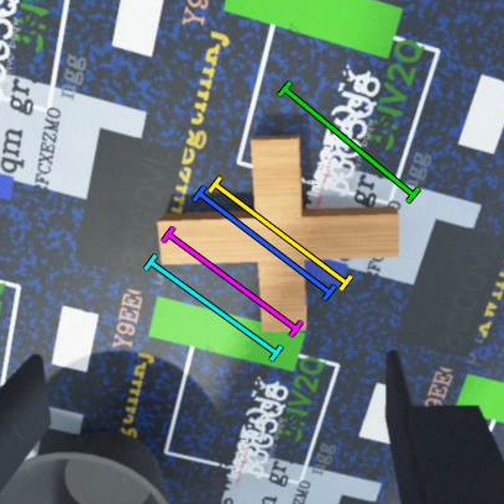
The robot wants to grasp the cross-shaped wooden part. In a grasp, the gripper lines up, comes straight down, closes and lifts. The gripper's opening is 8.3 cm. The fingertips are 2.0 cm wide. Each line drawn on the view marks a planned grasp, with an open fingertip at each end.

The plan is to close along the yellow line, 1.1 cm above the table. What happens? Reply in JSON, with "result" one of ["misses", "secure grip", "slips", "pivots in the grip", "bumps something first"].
{"result": "secure grip"}
